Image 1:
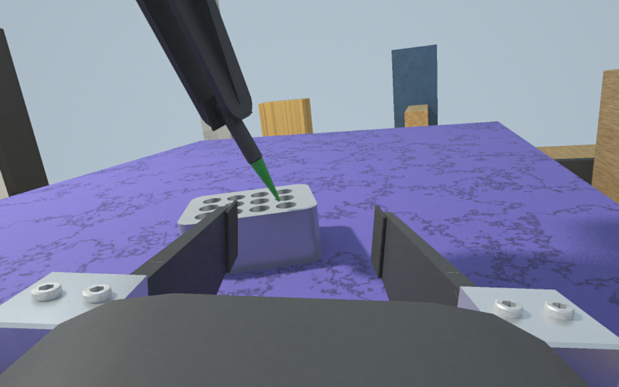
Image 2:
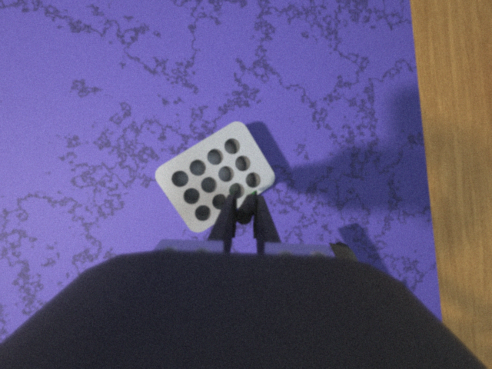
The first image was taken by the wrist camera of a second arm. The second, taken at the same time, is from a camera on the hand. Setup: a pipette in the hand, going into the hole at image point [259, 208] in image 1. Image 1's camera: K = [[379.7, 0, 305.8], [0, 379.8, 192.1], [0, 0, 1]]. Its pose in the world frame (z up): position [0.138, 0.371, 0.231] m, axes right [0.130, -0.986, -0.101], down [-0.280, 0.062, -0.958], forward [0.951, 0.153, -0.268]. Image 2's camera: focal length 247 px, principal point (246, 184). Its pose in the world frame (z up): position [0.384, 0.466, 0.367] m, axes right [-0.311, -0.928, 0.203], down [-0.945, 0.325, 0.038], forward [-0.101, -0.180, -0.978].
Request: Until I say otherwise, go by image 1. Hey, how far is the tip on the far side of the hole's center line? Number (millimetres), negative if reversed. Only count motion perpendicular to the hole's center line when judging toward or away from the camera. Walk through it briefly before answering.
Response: Tip at (279, 201), hole at (259, 208)
Gap along the axis ≈ 5.7 mm
Pushed straight in, it lands at (280, 210)
Its miss has a component of 4.1 px closer to the camera
Scale that way ≈ 0.48 px/mm
Offset = 4.1 / 0.48 = 8.5 mm
Answer: -8.5
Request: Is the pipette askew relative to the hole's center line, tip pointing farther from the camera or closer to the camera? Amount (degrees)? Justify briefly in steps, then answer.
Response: If it were straight, the pipette would be seen about 74° from end-on
It's seen about 77° from end-on
Its rear end leans 77 - 74 = 3° farther from the camera, so its tip points closer to the camera
Answer: 3 deg closer
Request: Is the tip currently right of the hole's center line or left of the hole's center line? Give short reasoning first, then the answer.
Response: Tip at (279, 201), hole at (259, 208)
Gap along the axis ≈ 5.7 mm
Pushed straight in, it lands at (280, 210)
Its miss has a component of 20.6 px right
Scale that way ≈ 1.61 px/mm
Offset = 20.6 / 1.61 = 12.8 mm
Answer: right
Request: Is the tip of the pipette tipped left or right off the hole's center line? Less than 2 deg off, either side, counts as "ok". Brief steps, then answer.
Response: Tip at (279, 201)
50 mm back along its center line: (237, 128)
If it were straight, that would be at (269, 118)
The difference has a component of 32.9 px left
At about 1.75 px/mm, that's 32.9 / 1.75 = 18.8 mm
Its rear end leans asin(18.8 / 50) = 22° that way, so its tip points right
Answer: right
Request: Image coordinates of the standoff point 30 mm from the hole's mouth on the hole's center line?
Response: (253, 162)
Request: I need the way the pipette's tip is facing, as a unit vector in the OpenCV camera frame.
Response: [0.47, 0.85, 0.23]
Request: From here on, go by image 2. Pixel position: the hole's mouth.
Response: (236, 190)
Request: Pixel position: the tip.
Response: (256, 191)
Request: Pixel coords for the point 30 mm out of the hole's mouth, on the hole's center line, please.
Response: (243, 193)
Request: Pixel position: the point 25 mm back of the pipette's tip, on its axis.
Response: (252, 198)
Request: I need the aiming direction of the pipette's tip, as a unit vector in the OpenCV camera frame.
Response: [0.15, -0.20, 0.97]
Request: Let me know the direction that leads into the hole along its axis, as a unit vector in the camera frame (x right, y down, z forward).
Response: [-0.20, -0.04, 0.98]
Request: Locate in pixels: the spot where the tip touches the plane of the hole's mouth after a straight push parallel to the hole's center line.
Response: (254, 190)
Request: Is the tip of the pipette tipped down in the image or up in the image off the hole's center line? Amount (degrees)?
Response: 9 deg up
